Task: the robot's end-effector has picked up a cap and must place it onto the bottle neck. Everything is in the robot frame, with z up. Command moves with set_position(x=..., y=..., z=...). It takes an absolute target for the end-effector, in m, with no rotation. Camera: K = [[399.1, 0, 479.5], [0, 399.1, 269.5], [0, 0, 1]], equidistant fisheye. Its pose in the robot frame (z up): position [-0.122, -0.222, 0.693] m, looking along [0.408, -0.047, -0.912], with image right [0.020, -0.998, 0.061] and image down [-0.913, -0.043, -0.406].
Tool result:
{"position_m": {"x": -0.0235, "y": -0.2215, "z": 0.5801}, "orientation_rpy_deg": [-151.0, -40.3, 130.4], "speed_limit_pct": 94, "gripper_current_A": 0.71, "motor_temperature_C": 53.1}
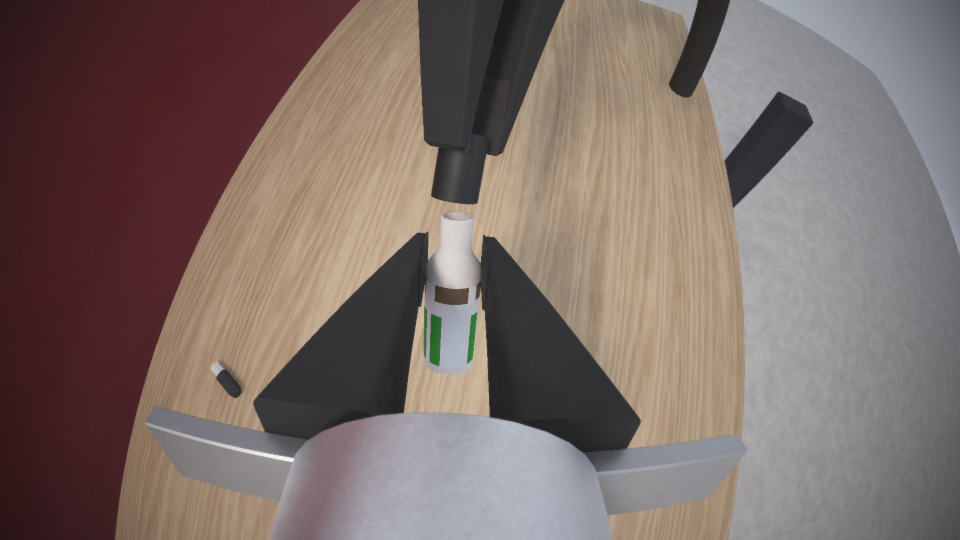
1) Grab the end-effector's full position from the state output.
{"x": -0.0235, "y": -0.2215, "z": 0.5801}
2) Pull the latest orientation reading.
[-151.0, -40.3, 130.4]
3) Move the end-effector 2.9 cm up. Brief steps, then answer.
Now at {"x": -0.0235, "y": -0.2215, "z": 0.5801}
Move by {"x": 0.0000, "y": 0.0000, "z": 0.0290}
x: -0.0235 + 0.0000 = -0.0235
y: -0.2215 + 0.0000 = -0.2215
z: 0.5801 + 0.0290 = 0.6091
=> set_position(x=-0.0235, y=-0.2215, z=0.6091)
